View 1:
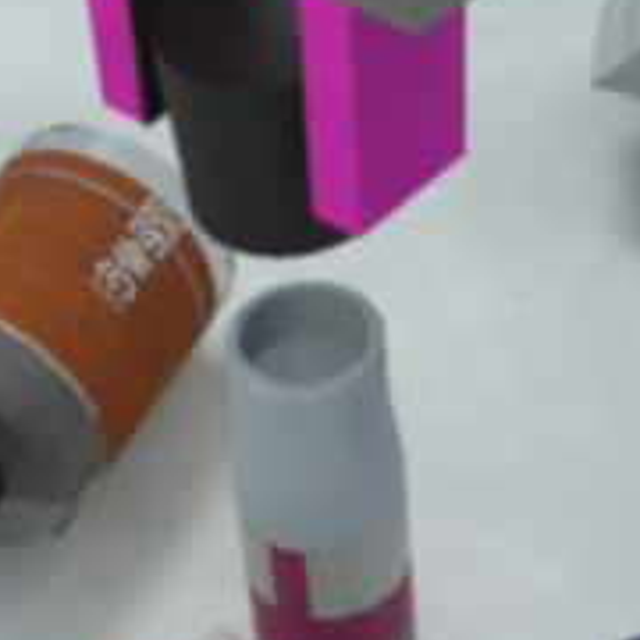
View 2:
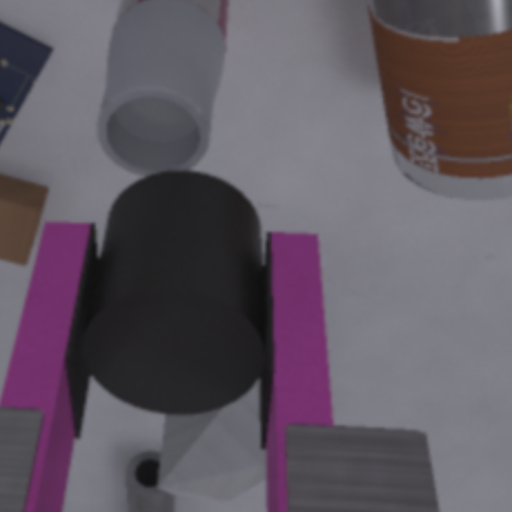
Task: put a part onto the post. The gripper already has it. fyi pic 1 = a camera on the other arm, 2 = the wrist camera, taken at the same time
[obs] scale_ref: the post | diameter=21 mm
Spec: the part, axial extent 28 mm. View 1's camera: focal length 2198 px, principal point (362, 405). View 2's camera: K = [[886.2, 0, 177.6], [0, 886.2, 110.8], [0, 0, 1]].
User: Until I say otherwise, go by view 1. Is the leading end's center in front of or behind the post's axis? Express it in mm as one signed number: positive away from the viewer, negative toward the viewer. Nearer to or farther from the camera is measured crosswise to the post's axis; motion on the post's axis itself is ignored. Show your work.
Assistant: View 1: leading end at (291, 185), post at (304, 335)
View 2: leading end at (183, 230), post at (152, 135)
Let g be the gap along the axis, d the offset away from view 1's camera, and s the offset to the right in view 1
s ≈ 0.3 mm
In view 1 it looks 19.1 mm out along the axis: 0.7 g + 0.71 d = 19.1
In view 2 it looks 8.0 mm across the axis (right is positive): 0.81 d - 0.59 s = 8.0
Solving: g = 17.0 mm, d = 10.1 mm
Answer: 10.1
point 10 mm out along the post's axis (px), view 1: (298, 279)
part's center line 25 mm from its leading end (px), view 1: (265, 32)
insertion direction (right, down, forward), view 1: [0.05, 0.68, 0.74]
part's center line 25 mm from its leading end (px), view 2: (174, 342)
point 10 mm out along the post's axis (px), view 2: (147, 170)
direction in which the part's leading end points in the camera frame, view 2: [0.06, -0.55, 0.84]
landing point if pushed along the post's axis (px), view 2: (190, 168)
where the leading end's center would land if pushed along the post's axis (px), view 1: (301, 280)
